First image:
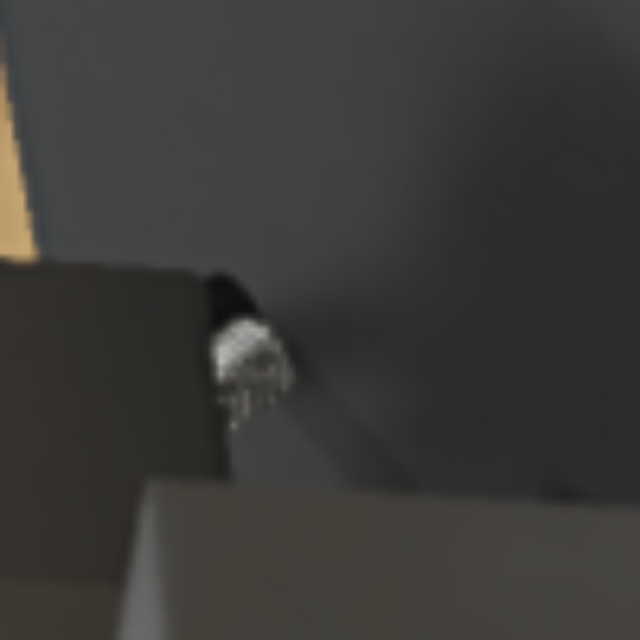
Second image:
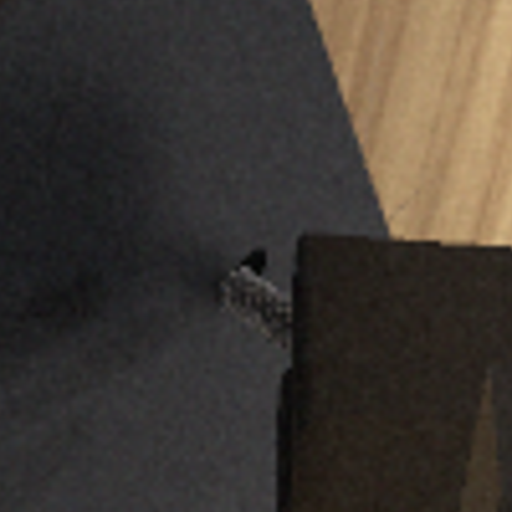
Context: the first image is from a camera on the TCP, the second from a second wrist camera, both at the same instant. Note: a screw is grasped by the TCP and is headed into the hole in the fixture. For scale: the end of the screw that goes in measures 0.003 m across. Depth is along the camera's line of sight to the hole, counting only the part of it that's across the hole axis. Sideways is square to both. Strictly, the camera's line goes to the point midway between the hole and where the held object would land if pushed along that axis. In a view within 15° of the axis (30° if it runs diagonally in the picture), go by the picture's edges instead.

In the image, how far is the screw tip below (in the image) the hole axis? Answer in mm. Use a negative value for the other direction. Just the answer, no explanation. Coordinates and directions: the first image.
1.7
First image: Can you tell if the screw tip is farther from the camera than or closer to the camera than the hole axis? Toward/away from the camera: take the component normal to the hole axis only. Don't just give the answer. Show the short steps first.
The first image: tip at (261, 358), hole at (231, 318)
The second image: tip at (233, 288), hole at (249, 272)
Let g be the gap along the axis, d the offset away from the first image's camera, and s the offset downward in the first image
s ≈ 1.7 mm
In the first image it looks -0.4 mm out along the axis: 0.82 g + 0.57 d = -0.4
In the second image it looks 1.4 mm across the axis (down is positive): -0.99 d + 0.14 s = 1.4
Solving: g = 0.3 mm, d = -1.2 mm
Answer: Closer
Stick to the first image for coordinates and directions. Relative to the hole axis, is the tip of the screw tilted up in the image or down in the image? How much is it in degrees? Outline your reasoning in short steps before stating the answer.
Tip at (261, 358)
10 mm back along its center line: (61, 492)
If it were straight, that would be at (40, 462)
The difference has a component of 35.9 px down in the image
At about 30.79 px/mm, that's 35.9 / 30.79 = 1.2 mm
Its tail end leans asin(1.2 / 10) = 7° that way, so its tip points up in the image
Answer: 7° up
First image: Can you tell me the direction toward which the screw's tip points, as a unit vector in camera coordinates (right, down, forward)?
[0.69, -0.28, 0.67]
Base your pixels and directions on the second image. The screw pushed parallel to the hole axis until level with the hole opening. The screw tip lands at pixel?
(229, 286)
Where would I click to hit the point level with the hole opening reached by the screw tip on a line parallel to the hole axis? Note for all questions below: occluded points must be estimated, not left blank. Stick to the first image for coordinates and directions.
(268, 355)
